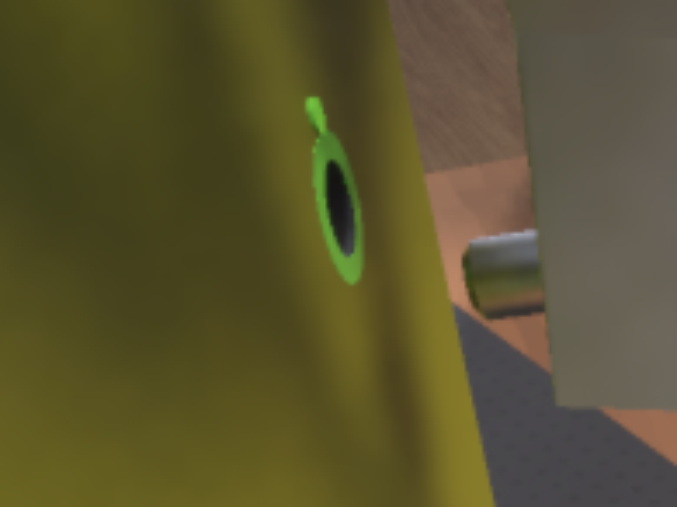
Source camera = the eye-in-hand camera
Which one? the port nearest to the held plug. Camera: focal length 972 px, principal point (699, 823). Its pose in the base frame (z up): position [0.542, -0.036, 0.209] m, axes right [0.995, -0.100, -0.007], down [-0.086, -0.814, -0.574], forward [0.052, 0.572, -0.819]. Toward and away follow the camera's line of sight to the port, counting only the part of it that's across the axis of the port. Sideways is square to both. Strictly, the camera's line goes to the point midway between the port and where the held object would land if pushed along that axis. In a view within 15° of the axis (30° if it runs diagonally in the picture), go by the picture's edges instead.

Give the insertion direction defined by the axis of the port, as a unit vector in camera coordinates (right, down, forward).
[-1.00, 0.00, 0.01]
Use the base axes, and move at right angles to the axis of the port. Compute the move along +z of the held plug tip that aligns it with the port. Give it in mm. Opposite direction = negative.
5.3
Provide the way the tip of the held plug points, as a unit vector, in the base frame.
[-0.99, 0.07, -0.11]
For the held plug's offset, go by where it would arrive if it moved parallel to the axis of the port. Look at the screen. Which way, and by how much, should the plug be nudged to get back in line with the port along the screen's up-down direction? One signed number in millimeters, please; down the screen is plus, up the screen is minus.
-4.7 mm
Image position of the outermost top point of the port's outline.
(331, 159)
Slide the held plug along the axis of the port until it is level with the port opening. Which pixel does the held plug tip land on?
(362, 282)
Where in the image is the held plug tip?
(470, 282)
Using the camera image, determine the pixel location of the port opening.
(340, 209)
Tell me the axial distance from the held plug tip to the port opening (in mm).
8.3
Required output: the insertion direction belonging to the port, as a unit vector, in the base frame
[-0.99, 0.10, 0.00]
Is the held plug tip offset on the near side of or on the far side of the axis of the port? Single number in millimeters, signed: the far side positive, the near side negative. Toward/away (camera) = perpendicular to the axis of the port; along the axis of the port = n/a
2.6
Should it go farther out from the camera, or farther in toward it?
Farther in toward the camera, 2.6 mm.
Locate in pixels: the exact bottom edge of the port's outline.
(347, 257)
